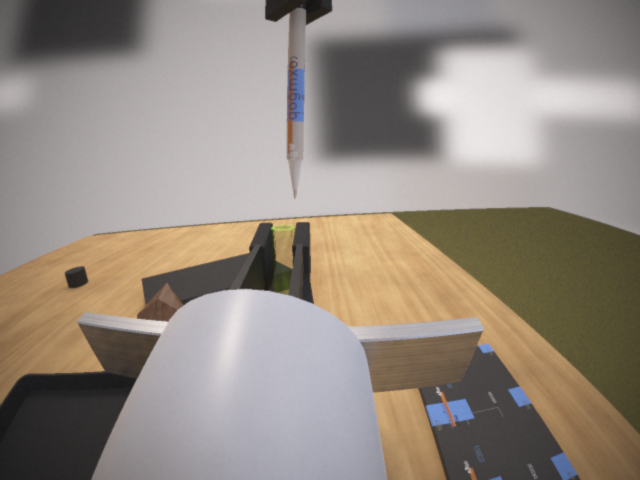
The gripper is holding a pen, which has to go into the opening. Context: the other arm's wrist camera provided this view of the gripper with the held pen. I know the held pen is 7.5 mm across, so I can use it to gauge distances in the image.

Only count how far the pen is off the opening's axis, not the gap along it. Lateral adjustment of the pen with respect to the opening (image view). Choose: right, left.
Left

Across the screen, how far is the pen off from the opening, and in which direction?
5.9 mm to the right
